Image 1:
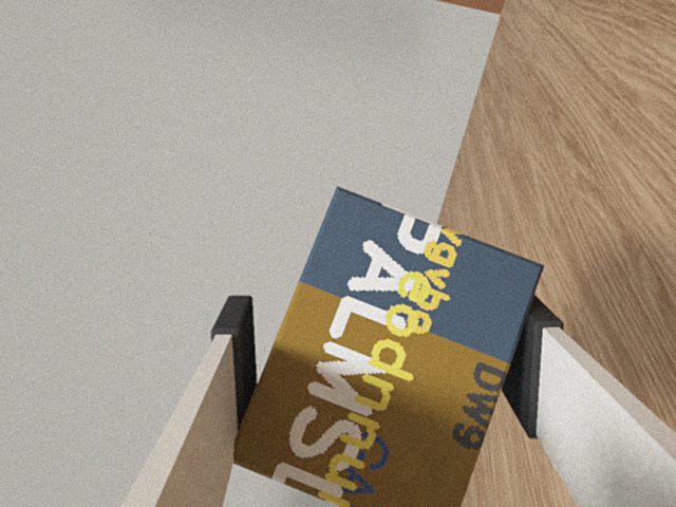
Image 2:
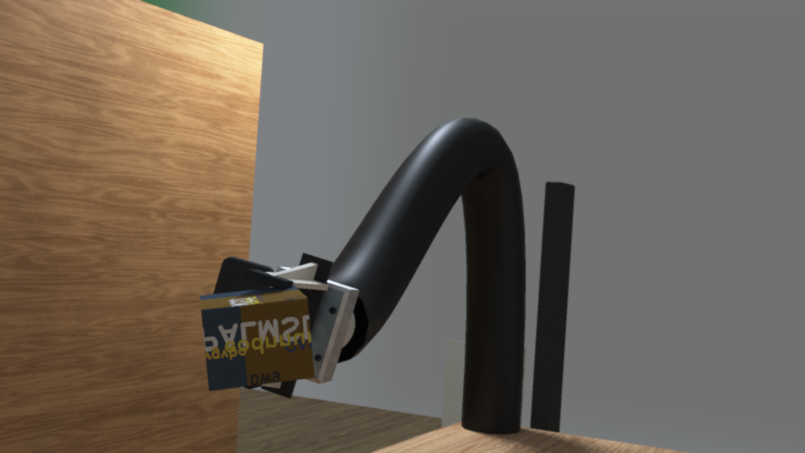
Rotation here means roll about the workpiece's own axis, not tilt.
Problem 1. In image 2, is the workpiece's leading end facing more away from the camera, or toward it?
toward
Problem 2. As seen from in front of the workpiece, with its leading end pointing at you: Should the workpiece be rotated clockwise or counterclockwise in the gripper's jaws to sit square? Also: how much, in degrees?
clockwise, 23°
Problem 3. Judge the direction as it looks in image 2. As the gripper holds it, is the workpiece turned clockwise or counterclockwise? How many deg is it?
counterclockwise, 23°
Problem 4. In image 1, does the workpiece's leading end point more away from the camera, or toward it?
away
